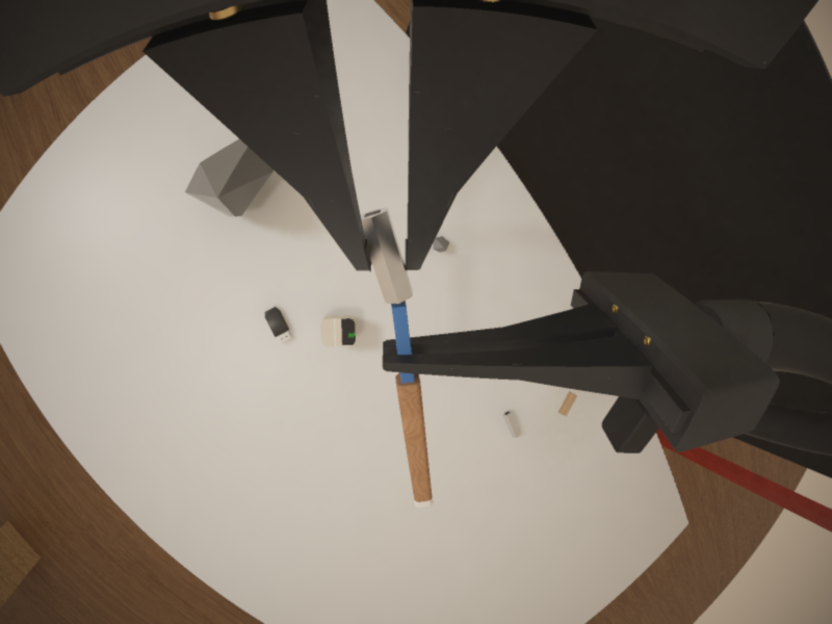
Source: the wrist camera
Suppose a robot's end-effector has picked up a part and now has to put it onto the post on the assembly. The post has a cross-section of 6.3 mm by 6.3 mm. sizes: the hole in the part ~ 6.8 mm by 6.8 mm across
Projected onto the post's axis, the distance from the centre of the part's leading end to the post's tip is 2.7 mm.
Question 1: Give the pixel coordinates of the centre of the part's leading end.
[399, 296]
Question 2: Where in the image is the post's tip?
[398, 304]
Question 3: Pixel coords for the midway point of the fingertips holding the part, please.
[388, 266]
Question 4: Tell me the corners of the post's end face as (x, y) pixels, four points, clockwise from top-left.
[390, 301], [405, 299], [406, 306], [391, 308]
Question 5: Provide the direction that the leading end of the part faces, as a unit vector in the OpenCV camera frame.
[0.26, 0.85, 0.46]
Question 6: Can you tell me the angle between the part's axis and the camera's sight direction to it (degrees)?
65°
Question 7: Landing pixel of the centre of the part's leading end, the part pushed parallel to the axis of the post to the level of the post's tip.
[399, 302]
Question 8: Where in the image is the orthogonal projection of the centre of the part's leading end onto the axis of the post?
[397, 298]
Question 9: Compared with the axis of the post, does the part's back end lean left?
yes
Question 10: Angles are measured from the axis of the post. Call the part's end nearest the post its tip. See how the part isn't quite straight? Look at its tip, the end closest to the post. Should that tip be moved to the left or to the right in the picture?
Left
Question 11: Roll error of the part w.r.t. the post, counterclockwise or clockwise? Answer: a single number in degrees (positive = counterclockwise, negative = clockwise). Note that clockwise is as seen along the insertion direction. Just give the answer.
-5
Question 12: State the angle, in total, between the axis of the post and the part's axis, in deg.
10°
